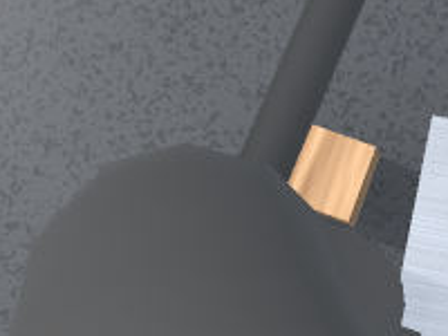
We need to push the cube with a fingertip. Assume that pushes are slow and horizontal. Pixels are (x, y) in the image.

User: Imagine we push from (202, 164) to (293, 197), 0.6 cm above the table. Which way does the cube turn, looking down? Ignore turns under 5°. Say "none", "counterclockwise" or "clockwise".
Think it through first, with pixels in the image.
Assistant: In the image, it goes mostly right.
The center of mass is at (328, 174).
The push's line passes below the center of mass.
Pushing right, below the center of mass, turns it counterclockwise.
Answer: counterclockwise
